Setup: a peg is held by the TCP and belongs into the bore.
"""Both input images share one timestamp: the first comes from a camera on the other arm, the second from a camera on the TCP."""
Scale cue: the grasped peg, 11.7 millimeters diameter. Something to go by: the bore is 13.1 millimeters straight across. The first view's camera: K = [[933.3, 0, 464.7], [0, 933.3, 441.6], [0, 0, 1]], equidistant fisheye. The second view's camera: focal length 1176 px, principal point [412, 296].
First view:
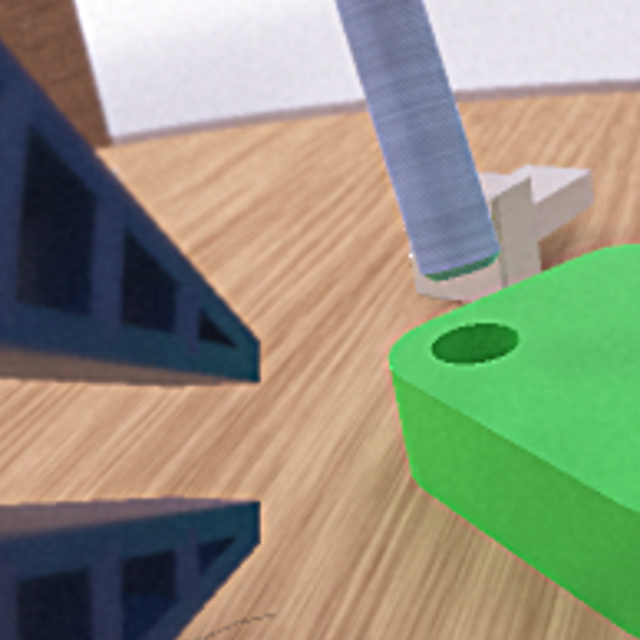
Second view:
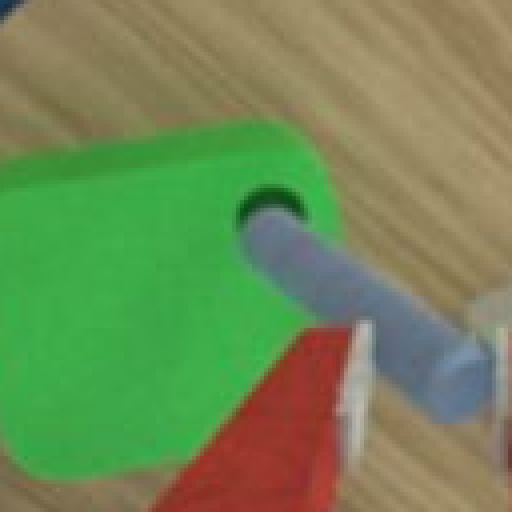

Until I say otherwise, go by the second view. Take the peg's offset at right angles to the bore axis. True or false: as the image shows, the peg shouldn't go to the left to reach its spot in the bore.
True

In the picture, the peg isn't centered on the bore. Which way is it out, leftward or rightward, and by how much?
Leftward, 2 mm

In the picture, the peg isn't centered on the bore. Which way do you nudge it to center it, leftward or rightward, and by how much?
Rightward, 2 mm

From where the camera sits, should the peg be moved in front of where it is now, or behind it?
behind

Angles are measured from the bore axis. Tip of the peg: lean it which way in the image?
Right
